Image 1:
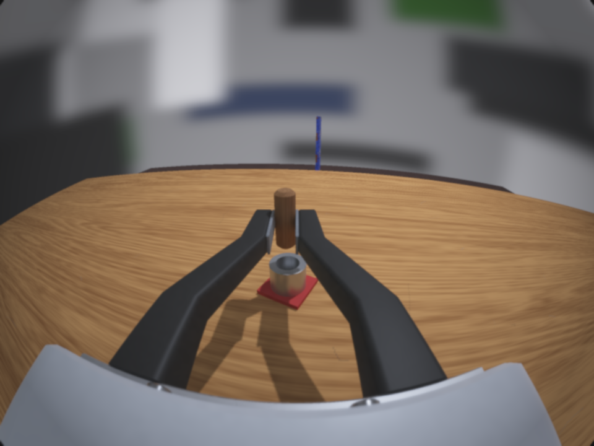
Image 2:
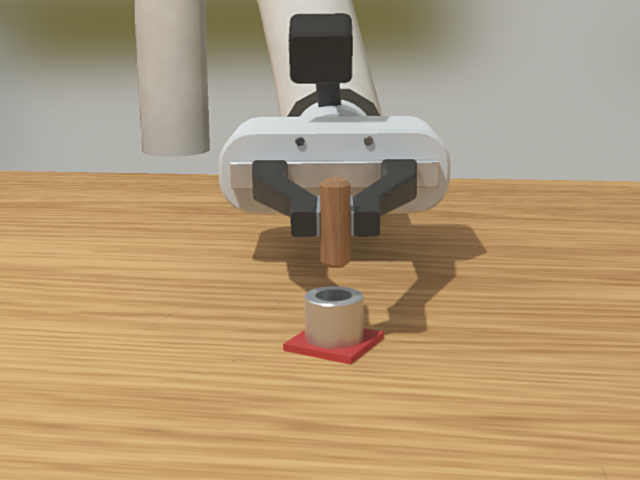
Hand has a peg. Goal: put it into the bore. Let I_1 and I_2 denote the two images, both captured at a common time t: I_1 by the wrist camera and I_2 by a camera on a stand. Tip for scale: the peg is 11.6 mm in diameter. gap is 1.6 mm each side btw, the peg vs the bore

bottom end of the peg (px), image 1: (286, 245)
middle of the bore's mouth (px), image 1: (287, 262)
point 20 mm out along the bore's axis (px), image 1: (287, 234)
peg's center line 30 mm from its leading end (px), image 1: (284, 197)
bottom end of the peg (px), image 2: (335, 265)
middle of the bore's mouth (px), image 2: (333, 295)
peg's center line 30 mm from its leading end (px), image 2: (335, 189)
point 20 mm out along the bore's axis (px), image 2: (333, 246)
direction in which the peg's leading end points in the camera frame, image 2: [0.01, 0.97, 0.26]
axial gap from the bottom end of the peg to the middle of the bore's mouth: 12.3 mm
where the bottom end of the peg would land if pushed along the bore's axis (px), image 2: (335, 295)
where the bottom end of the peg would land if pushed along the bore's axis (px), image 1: (286, 262)

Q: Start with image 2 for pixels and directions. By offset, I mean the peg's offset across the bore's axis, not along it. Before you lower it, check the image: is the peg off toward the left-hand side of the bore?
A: No

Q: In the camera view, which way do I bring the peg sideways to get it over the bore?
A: To the left
